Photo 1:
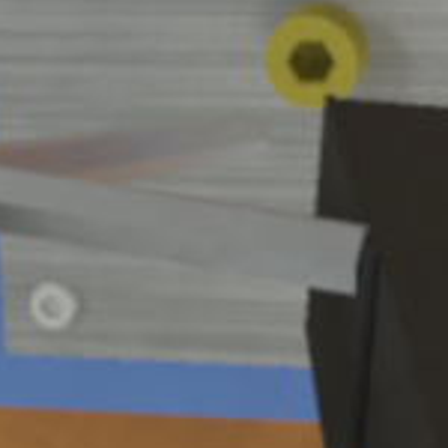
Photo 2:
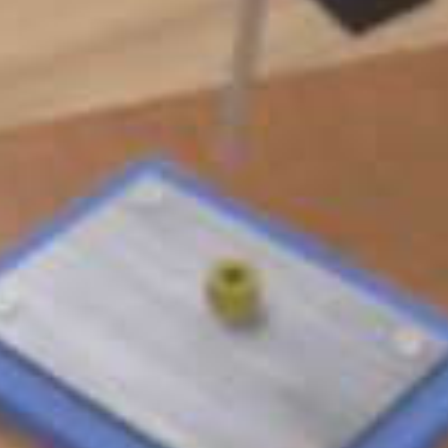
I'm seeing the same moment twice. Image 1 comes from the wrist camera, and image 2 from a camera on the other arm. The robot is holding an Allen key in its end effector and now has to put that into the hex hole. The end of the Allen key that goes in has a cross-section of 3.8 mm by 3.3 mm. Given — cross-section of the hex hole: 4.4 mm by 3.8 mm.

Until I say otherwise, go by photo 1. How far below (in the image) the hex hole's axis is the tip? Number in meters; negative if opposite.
0.0004
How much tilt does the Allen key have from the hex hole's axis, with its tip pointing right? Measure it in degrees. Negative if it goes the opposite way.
1.5
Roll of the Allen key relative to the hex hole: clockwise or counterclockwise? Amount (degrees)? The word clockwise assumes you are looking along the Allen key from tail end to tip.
Clockwise, 7.6 deg
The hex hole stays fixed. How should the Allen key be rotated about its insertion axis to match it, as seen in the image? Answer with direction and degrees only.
counterclockwise 7.6 degrees
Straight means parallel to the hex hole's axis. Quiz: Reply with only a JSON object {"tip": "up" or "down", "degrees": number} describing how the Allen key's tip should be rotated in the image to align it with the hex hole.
{"tip": "up", "degrees": 13.7}
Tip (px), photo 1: (249, 135)
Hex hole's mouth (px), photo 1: (310, 62)
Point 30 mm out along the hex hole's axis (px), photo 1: (230, 158)
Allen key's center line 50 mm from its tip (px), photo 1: (44, 167)
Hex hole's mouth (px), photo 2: (233, 274)
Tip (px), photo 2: (227, 167)
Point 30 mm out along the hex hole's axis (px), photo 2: (230, 127)
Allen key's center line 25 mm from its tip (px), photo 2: (250, 19)
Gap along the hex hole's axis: 0.0222 m
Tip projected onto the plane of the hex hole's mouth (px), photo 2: (229, 274)
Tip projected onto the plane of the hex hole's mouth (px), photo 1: (306, 66)
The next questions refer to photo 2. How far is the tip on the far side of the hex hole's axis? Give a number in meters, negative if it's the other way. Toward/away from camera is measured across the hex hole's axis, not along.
0.0000
